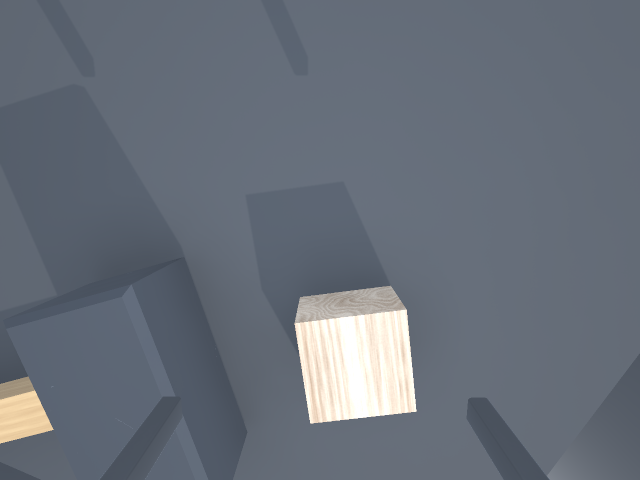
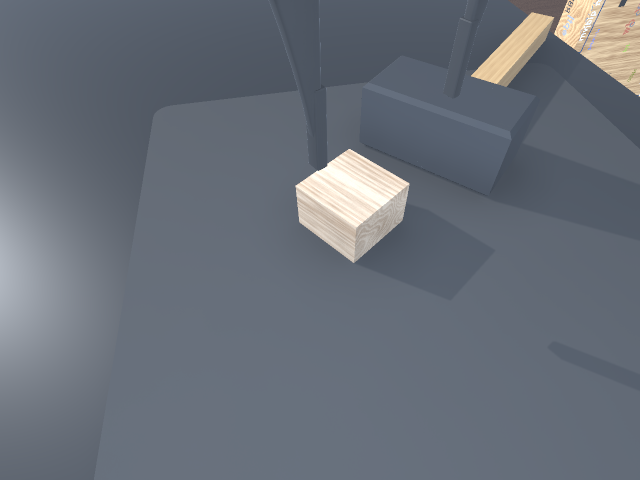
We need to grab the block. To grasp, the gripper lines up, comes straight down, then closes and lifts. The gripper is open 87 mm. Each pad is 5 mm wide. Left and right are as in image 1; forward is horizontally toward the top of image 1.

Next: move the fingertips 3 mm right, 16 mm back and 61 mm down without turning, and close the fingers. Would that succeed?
Yes

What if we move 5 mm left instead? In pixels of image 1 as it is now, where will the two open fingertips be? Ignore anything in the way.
(165, 406) and (449, 408)

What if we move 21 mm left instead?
(114, 406) and (397, 407)
